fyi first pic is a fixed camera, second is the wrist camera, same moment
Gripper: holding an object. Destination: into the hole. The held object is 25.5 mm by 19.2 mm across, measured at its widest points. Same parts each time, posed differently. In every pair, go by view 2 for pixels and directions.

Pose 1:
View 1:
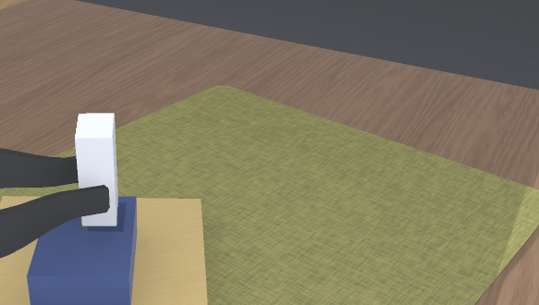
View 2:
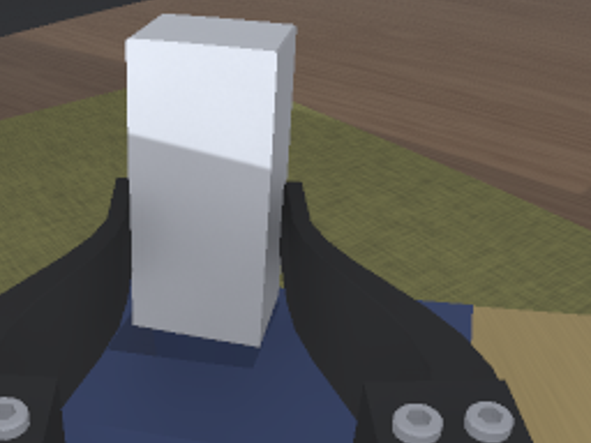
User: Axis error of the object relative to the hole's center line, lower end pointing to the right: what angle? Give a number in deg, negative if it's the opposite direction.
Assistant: -5.0

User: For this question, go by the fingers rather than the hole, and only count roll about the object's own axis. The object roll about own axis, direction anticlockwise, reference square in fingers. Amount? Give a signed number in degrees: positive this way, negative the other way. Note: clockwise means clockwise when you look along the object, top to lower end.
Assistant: -14.9

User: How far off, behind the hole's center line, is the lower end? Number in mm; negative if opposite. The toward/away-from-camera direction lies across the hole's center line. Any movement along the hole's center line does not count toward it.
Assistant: -2

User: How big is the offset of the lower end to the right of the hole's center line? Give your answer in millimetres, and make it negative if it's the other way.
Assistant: 3

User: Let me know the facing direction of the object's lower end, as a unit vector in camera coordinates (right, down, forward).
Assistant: [-0.02, 0.88, 0.47]

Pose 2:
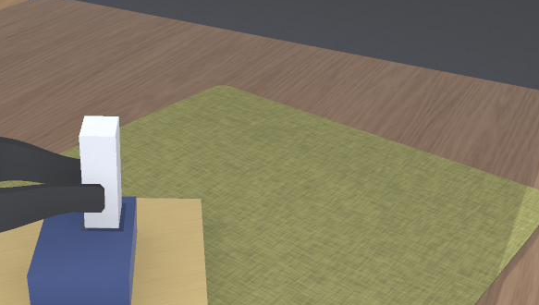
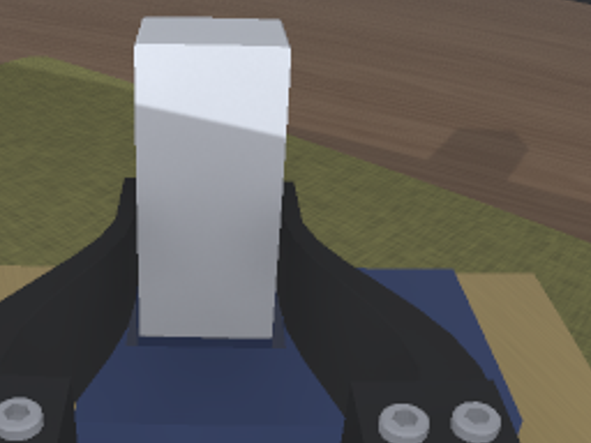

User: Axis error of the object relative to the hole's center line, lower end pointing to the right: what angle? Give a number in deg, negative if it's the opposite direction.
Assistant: 0.0

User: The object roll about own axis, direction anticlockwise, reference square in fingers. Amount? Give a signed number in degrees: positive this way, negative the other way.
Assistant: 0.0

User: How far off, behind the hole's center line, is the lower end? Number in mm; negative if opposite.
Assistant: 0

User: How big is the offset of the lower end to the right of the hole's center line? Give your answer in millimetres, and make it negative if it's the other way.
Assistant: 0

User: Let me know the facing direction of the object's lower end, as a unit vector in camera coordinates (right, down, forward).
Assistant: [-0.02, 0.88, 0.47]

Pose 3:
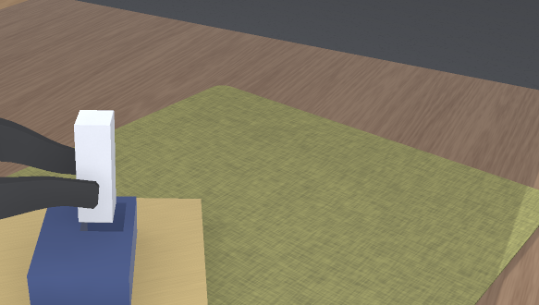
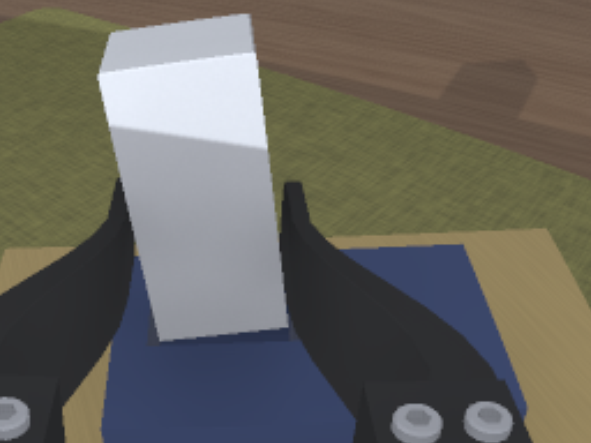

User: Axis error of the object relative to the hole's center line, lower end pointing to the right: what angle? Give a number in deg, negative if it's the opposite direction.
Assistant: 5.6

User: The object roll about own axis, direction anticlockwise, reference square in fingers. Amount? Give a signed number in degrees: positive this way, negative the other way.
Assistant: 0.2

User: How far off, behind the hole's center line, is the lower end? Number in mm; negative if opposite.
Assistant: -3

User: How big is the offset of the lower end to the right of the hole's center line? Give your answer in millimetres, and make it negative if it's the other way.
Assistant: 0

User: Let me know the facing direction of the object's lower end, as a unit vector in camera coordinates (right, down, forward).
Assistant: [0.14, 0.82, 0.56]
